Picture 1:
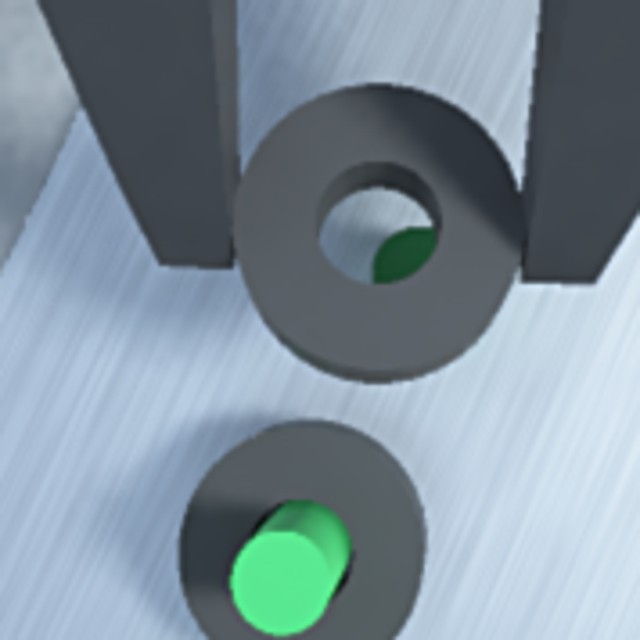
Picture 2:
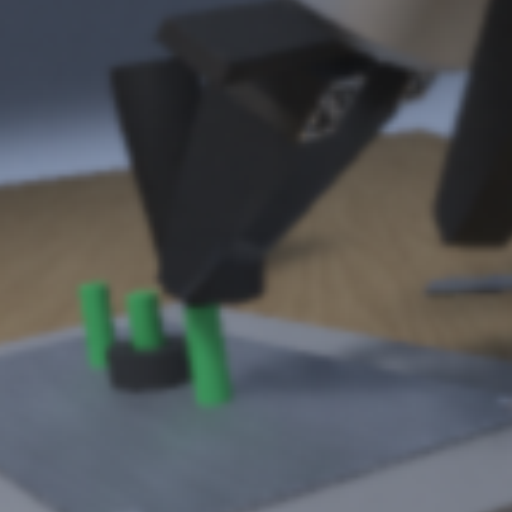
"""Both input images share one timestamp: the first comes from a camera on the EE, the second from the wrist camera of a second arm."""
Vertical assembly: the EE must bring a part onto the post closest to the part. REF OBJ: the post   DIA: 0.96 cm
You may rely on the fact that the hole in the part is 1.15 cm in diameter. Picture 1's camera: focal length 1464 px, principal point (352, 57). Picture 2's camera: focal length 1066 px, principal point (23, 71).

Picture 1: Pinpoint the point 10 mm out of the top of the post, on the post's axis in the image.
(415, 273)

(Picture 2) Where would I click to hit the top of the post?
(200, 304)

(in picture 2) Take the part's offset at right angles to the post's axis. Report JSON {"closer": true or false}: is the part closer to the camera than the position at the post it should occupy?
{"closer": false}

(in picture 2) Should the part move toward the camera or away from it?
toward

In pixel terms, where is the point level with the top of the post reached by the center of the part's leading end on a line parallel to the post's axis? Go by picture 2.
(216, 301)

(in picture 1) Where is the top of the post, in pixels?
(419, 274)

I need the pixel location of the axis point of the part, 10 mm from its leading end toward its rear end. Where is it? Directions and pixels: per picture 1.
(378, 222)

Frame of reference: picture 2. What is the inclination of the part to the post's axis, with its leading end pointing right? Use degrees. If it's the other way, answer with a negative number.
-6.4

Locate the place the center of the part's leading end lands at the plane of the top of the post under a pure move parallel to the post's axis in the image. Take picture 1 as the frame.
(379, 247)

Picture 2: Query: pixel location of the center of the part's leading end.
(214, 289)

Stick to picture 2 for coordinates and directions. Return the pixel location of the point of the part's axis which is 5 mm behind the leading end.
(214, 272)

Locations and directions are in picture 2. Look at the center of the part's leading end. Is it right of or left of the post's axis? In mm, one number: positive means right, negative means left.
4.4

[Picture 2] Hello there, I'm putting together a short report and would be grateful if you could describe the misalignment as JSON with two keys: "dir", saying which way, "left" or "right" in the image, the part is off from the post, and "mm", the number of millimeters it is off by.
{"dir": "right", "mm": 4.4}

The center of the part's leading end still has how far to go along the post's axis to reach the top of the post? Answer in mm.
3.2 mm

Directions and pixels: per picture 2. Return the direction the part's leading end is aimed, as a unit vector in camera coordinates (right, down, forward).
[0.06, 0.99, 0.13]

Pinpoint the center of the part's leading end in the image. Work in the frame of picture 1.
(377, 246)

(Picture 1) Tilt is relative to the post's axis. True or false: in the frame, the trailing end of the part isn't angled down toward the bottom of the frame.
True
